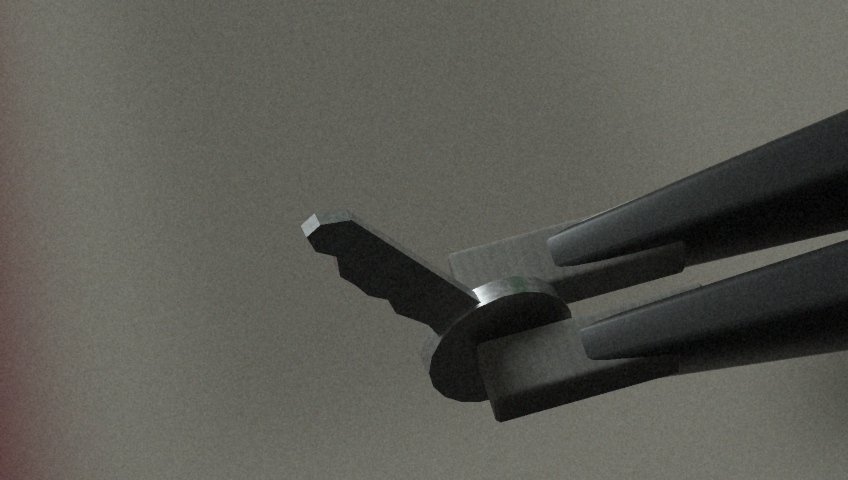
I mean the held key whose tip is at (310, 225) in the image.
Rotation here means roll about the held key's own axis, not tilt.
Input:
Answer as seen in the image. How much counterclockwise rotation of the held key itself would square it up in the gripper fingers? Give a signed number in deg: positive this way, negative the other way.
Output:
-13.3

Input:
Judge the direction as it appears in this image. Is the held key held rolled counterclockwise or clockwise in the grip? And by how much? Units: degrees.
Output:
13.3 deg counterclockwise
